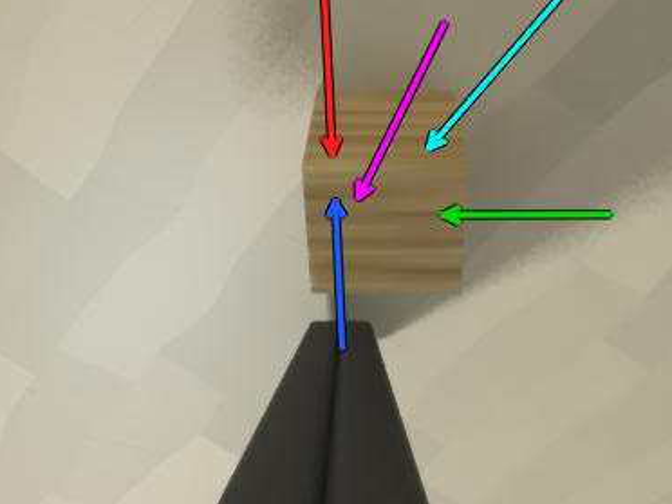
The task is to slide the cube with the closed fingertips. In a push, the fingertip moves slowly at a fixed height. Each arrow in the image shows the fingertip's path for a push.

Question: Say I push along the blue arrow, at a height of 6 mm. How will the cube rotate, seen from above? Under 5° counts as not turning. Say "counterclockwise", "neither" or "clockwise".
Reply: clockwise
